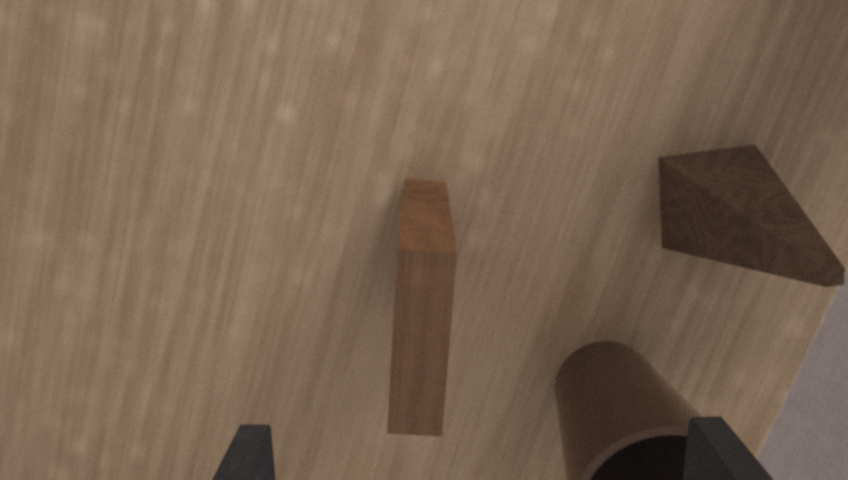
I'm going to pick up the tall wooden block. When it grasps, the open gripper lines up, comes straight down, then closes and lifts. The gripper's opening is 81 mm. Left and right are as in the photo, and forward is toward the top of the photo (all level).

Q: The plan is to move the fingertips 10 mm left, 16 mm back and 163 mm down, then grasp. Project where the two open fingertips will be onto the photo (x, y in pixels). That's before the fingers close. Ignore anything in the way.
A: [327, 265] and [522, 262]

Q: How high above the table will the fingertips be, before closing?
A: 36 mm

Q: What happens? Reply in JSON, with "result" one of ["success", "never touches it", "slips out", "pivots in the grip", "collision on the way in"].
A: {"result": "success"}
